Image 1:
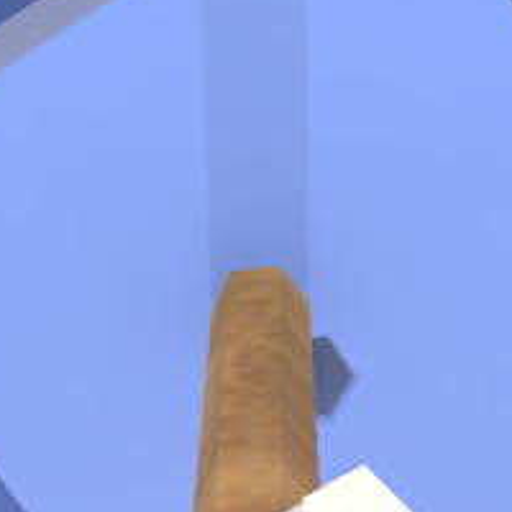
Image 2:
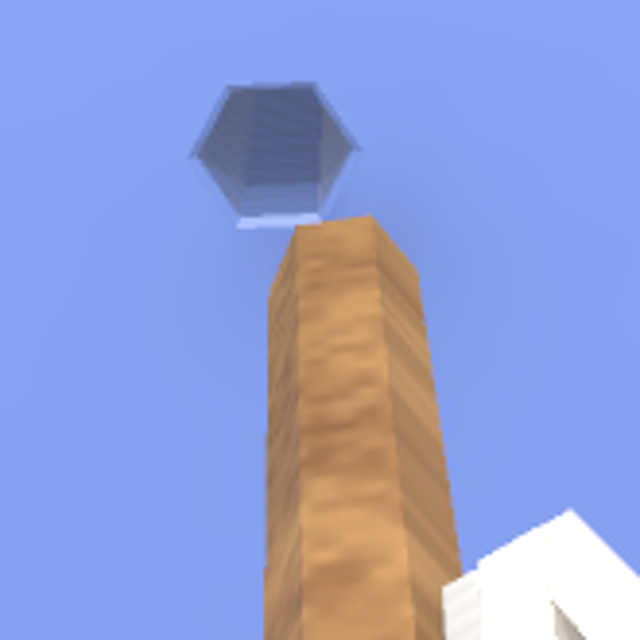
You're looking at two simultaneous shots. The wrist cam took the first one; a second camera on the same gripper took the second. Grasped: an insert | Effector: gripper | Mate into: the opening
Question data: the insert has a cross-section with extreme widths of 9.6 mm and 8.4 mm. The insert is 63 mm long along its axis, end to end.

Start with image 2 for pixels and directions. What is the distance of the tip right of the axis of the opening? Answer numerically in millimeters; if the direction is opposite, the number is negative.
4.8

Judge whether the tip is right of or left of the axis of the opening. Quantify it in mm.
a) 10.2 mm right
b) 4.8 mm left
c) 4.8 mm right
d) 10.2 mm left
c

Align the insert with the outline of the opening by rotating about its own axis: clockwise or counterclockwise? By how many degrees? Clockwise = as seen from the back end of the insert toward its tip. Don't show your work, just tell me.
Clockwise, 5 degrees

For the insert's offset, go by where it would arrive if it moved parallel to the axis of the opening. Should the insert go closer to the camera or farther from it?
Closer

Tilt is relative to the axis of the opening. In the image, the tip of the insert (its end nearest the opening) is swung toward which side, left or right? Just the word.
left

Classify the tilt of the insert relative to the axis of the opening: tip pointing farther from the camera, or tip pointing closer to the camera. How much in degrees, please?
Farther, 1 degree
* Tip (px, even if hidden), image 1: [260, 305]
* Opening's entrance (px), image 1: [303, 380]
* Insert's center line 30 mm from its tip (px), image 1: [257, 472]
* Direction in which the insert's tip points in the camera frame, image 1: [0.01, -0.27, 0.96]
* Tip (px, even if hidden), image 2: [342, 276]
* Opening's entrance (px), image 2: [274, 155]
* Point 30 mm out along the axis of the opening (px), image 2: [253, 372]
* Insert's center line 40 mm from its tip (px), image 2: [365, 614]
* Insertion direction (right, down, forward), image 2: [-0.02, -0.25, 0.97]
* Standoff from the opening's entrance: 0.3 mm
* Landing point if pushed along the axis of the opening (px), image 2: [342, 274]
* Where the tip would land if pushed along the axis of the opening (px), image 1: [260, 303]
